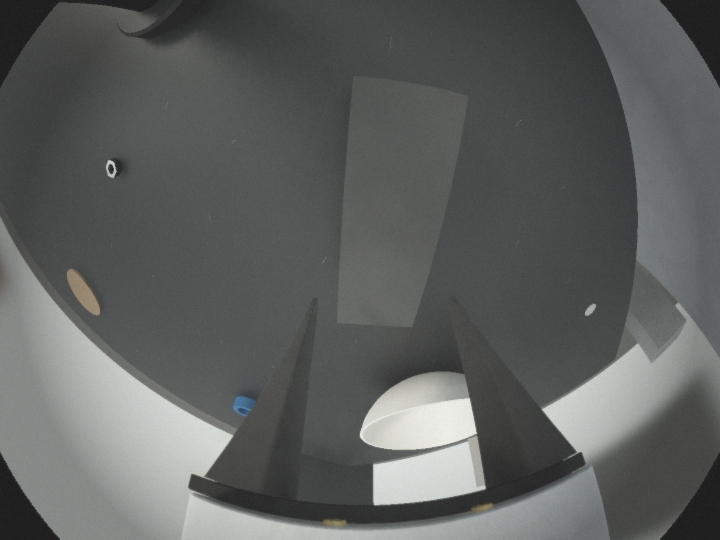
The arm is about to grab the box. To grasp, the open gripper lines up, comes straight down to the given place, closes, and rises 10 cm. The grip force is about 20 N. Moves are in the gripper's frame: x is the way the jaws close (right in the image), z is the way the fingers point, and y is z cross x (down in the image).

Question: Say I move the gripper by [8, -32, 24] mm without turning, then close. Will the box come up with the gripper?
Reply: Yes.
